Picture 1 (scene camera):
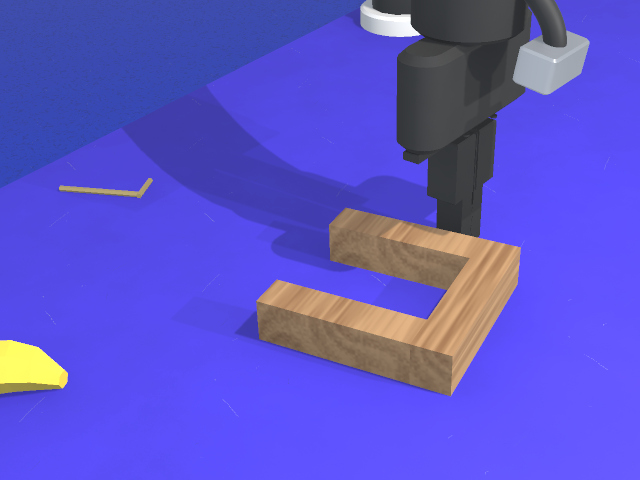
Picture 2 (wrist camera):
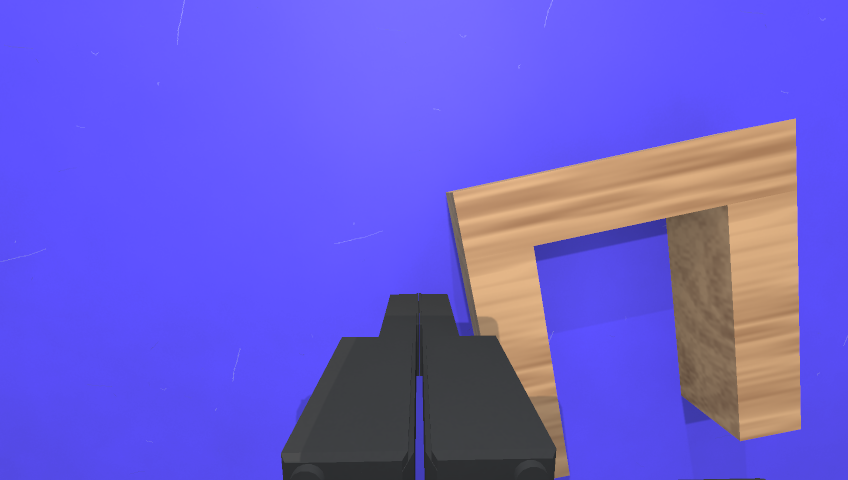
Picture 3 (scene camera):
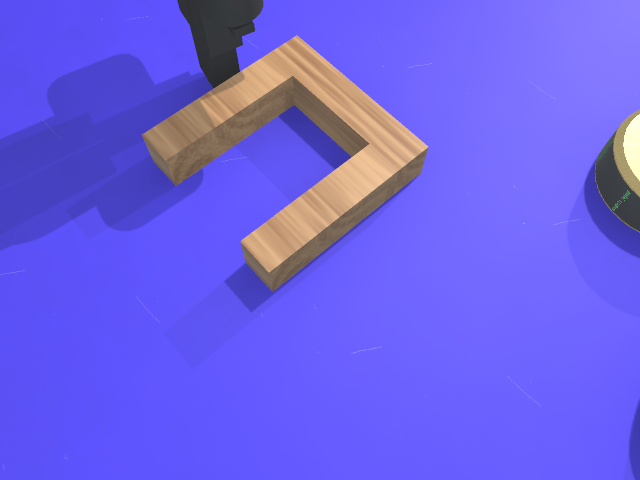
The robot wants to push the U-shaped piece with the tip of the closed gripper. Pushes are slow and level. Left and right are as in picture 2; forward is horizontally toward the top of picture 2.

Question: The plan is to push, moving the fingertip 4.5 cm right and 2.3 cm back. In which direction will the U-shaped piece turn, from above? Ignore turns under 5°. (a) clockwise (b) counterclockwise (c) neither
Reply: b

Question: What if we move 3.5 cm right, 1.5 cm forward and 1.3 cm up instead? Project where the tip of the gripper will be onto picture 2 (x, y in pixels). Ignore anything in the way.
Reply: [503, 289]
